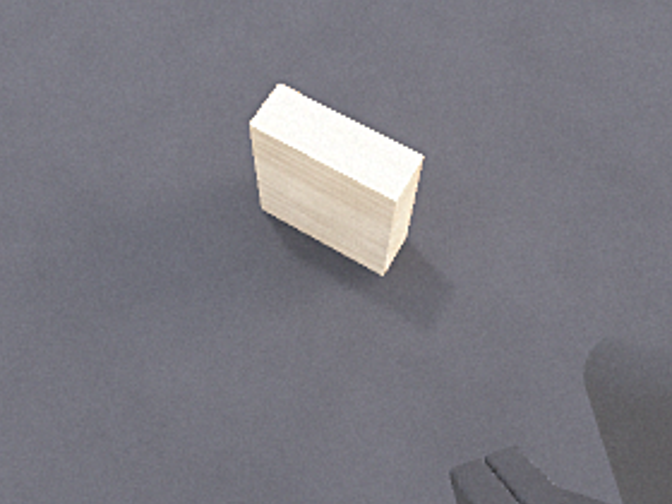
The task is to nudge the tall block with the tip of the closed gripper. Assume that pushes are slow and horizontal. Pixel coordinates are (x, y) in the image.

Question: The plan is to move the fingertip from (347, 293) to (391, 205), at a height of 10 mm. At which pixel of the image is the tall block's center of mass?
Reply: (334, 185)

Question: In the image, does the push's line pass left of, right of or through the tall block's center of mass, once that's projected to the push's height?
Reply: Right of it

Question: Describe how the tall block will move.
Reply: It slides, and turns counterclockwise by about 50° (seen from above).
